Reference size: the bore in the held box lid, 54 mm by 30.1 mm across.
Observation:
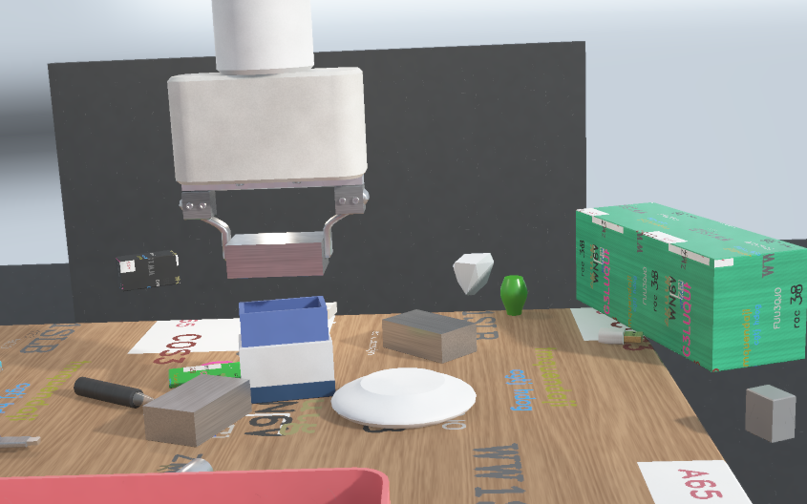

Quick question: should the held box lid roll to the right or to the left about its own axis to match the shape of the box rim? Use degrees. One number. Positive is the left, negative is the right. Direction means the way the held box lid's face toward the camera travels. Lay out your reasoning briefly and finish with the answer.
Across its leading end, its midline runs from (232, 272) to (326, 269)
Matched to the box rim, that would run from (231, 274) to (326, 267)
So it's rolled about 11° to the left
=> -11
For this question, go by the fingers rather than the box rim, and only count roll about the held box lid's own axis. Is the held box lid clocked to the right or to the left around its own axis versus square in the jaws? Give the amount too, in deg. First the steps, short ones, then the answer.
Across its leading end, its midline runs from (232, 272) to (326, 269)
Square in the fingers, that would run from (232, 272) to (326, 269)
So it's rolled about 0°
=> 0°
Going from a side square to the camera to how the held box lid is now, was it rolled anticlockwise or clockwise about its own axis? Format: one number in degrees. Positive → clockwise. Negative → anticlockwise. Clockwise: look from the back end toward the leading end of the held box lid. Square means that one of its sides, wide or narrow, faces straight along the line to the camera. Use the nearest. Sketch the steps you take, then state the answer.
Across its leading end, its midline runs from (232, 272) to (326, 269)
Square to the camera, that would run from (232, 273) to (326, 267)
So it's rolled about 9° clockwise
=> +9
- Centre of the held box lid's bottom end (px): (279, 270)
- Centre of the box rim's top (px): (282, 304)
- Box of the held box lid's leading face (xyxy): [227, 263, 328, 278]
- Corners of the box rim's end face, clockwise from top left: (238, 302), (322, 295), (327, 307), (239, 314)
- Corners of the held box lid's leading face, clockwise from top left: (237, 266), (328, 263), (323, 275), (227, 278)
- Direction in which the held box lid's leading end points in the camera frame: [0.04, 0.98, 0.21]
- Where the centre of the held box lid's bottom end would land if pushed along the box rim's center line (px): (281, 302)
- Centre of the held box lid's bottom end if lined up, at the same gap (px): (280, 272)
